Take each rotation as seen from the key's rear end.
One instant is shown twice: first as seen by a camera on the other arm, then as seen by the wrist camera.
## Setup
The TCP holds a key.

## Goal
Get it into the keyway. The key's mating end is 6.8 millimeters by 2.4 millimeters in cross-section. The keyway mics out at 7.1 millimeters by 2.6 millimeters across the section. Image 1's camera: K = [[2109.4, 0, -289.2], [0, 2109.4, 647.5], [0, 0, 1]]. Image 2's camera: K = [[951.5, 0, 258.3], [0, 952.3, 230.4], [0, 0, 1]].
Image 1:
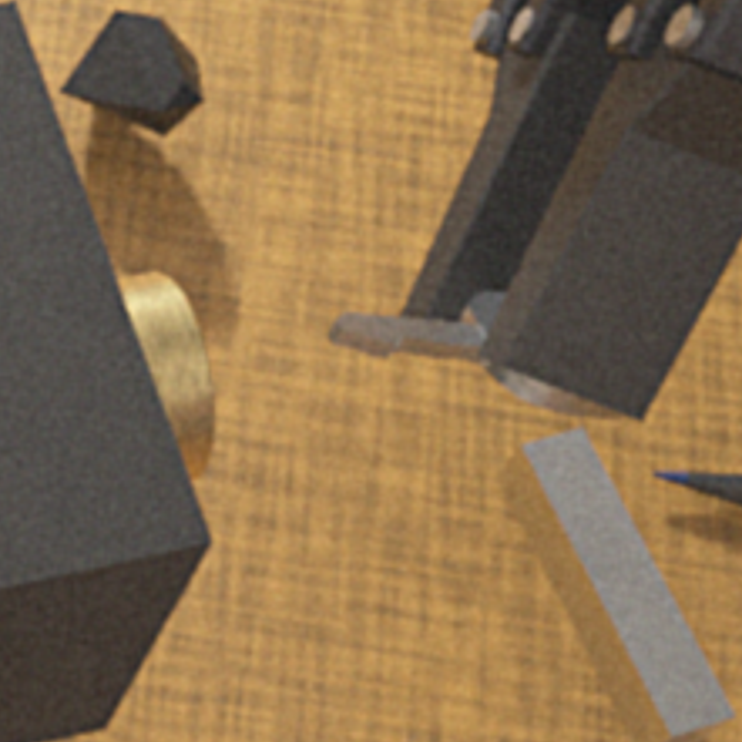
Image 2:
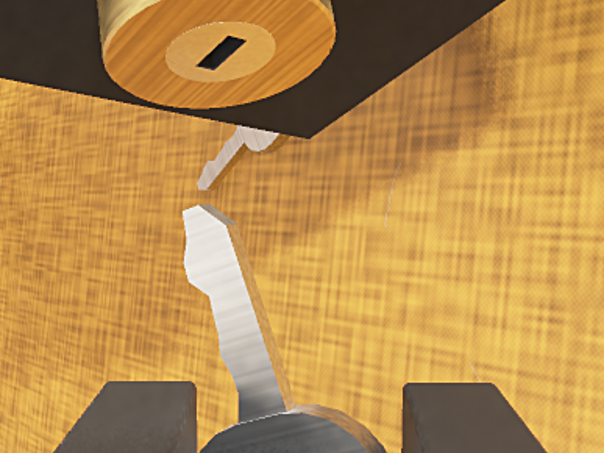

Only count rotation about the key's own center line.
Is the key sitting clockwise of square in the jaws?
No
